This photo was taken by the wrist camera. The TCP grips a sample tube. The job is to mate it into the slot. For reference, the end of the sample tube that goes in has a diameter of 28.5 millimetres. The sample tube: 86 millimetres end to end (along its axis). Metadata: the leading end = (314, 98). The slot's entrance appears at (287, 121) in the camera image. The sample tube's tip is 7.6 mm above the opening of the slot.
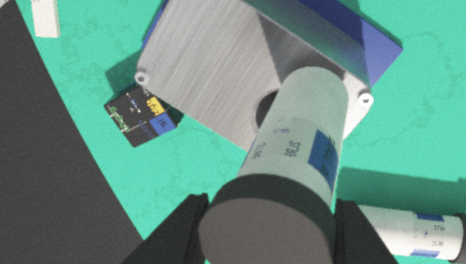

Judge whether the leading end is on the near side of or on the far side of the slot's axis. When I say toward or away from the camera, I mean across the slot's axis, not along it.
Near side
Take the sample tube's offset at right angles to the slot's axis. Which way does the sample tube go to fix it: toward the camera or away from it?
Away from the camera, 17.0 mm.
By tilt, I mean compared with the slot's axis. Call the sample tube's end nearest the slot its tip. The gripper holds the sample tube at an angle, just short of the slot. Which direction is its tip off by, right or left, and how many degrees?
Right, 6 degrees
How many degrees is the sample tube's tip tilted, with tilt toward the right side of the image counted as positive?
6°
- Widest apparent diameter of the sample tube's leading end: 63 px
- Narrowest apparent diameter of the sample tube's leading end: 56 px
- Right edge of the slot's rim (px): (319, 126)
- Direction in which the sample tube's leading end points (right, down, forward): [0.20, -0.49, 0.85]
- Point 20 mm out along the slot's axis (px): (282, 145)
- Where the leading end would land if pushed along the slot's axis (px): (315, 90)
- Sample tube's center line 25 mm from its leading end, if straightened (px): (311, 129)
